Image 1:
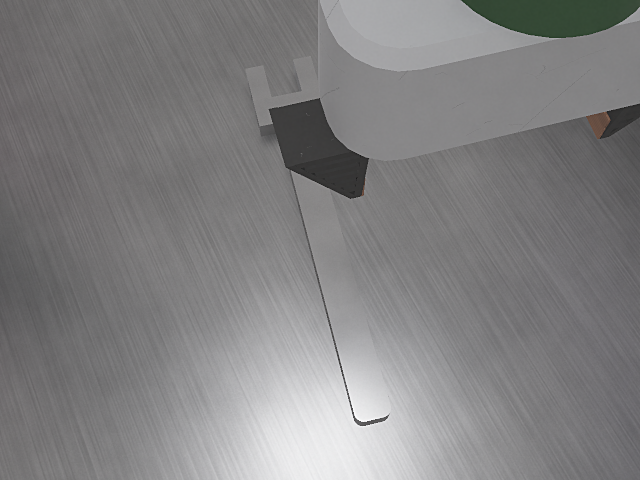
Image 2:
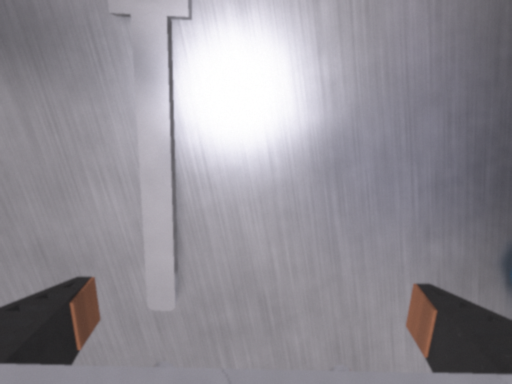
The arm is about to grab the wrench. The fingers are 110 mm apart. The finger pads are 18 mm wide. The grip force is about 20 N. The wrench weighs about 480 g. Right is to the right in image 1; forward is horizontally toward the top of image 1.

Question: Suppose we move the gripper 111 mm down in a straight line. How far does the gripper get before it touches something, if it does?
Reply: About 105 mm
